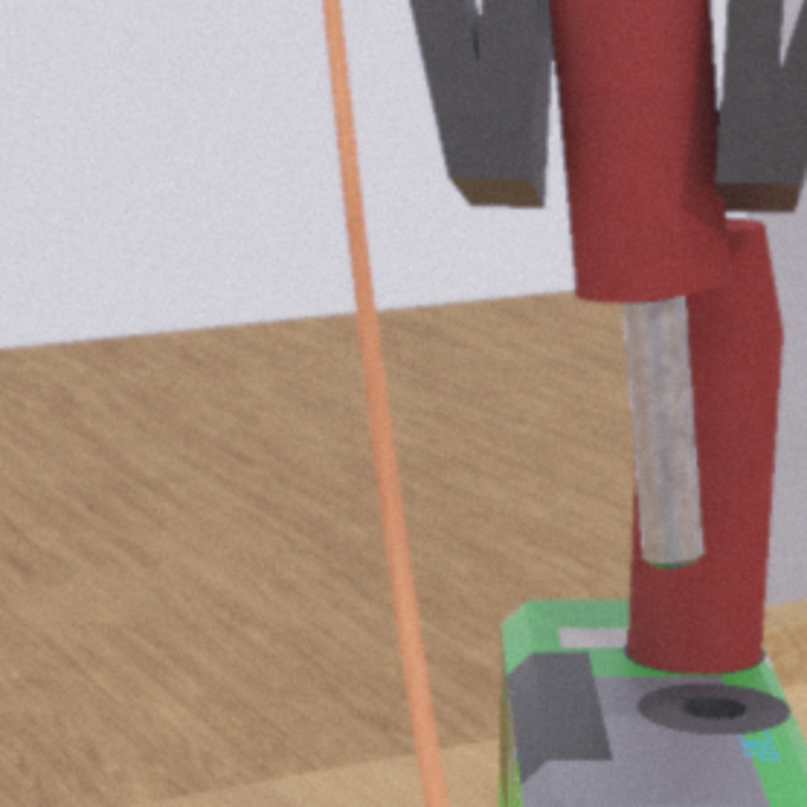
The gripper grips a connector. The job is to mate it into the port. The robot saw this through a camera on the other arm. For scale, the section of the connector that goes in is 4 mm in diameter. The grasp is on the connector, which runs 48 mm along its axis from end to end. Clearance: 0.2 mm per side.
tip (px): [673, 562]
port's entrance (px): [714, 708]
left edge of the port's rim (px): [681, 707]
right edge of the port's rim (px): [747, 710]
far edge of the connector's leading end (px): [674, 556]
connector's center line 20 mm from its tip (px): [649, 254]
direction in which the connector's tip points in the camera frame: [0.12, 0.90, 0.42]
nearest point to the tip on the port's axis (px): [722, 566]
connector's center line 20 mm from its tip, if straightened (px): [689, 251]
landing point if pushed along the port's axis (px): [666, 705]

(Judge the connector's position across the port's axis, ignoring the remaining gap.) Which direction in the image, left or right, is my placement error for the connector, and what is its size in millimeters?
Left, 3.2 mm

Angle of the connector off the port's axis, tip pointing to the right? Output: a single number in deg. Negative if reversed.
7

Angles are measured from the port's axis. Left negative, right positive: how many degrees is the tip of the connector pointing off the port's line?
7°
